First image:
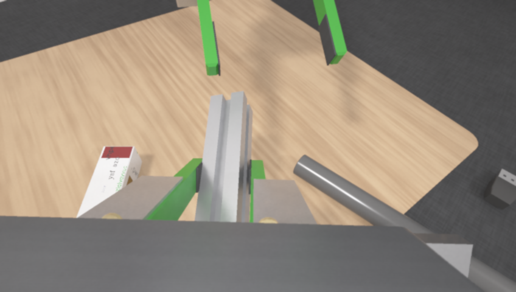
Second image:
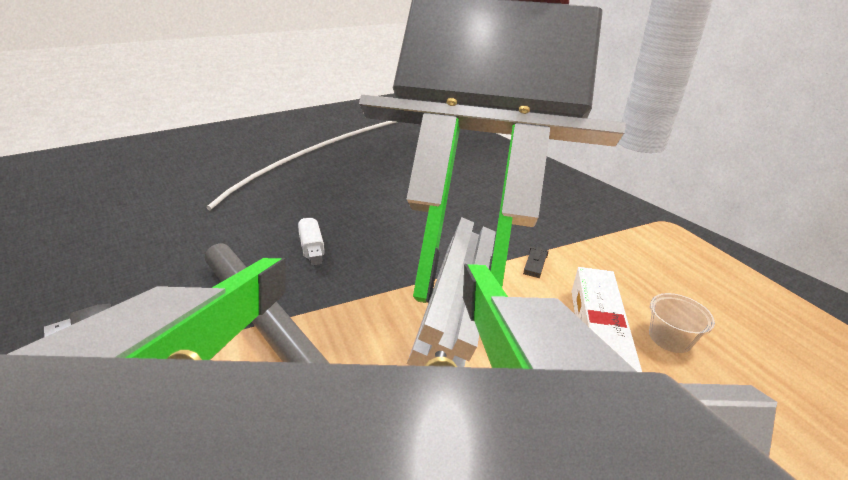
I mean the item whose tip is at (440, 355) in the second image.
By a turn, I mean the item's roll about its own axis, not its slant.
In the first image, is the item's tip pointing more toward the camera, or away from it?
away
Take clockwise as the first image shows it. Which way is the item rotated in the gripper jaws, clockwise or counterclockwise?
counterclockwise
